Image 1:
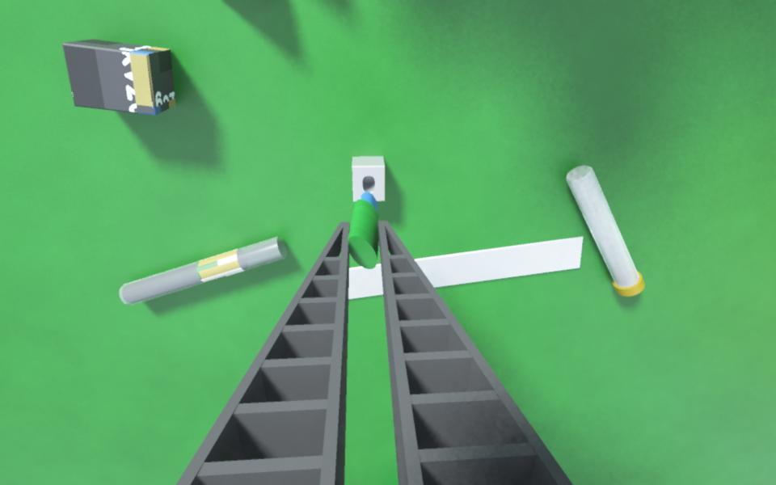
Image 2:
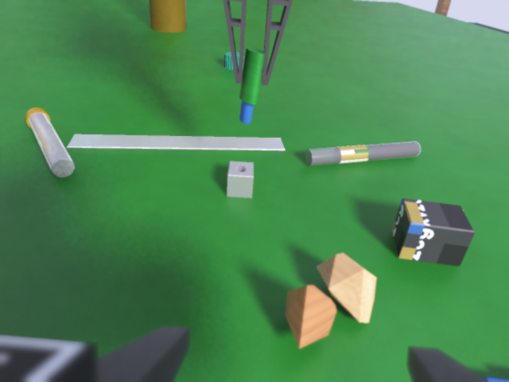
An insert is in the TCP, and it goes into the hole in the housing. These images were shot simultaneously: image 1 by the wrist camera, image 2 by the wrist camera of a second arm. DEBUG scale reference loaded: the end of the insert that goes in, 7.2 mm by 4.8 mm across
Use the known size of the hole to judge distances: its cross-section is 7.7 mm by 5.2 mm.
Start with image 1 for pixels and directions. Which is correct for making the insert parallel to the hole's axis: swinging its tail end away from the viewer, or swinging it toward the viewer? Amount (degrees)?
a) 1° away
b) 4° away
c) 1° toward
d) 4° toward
d
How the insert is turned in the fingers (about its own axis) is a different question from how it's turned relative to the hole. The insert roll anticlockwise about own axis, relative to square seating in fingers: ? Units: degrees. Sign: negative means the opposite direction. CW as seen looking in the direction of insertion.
28
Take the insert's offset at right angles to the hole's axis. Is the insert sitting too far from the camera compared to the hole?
No
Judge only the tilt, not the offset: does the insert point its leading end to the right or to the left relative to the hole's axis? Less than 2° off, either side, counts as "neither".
Right
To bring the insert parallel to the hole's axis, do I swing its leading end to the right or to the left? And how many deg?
Left, 5°
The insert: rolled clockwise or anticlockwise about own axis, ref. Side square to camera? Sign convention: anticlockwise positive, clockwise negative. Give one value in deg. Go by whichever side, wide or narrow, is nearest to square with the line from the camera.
36
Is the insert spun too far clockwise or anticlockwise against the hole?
anticlockwise
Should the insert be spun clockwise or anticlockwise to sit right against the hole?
clockwise
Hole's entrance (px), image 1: (368, 184)
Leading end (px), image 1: (369, 200)
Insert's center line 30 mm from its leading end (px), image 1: (363, 246)
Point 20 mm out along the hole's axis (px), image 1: (370, 203)
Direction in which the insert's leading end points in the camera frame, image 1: [0.01, -0.52, 0.85]
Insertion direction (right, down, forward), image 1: [-0.07, -0.46, 0.88]
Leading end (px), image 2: (244, 121)
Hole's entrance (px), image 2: (241, 168)
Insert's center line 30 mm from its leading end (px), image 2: (254, 58)
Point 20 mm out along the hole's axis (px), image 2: (243, 134)
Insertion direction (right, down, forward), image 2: [-0.08, 0.84, 0.54]
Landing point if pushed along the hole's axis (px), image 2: (241, 173)
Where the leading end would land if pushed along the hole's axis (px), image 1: (367, 172)
